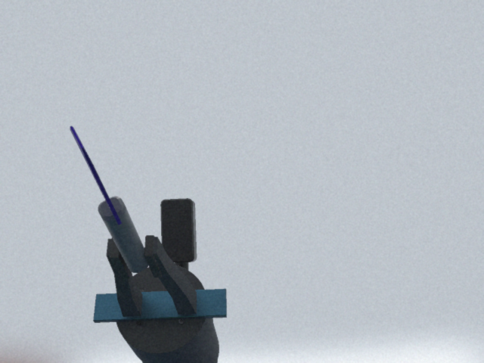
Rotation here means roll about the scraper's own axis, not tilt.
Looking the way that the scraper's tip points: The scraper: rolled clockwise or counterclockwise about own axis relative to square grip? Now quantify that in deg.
Clockwise, 28°
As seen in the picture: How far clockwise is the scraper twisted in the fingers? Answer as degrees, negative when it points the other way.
-28
